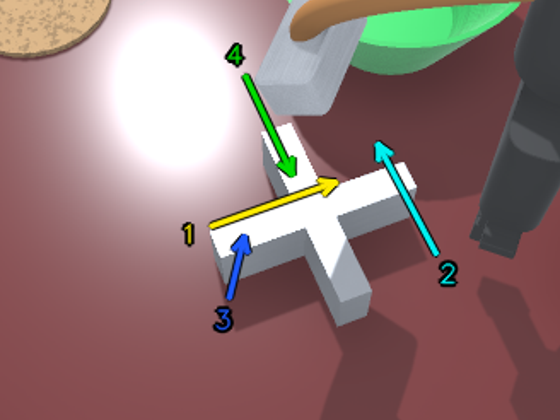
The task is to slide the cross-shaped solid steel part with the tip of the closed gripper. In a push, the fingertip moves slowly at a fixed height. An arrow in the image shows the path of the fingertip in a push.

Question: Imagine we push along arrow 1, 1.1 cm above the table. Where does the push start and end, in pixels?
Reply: From (211, 226) to (335, 182)

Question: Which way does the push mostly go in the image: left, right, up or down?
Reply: right

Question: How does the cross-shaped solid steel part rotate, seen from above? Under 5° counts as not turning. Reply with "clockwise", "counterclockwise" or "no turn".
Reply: clockwise
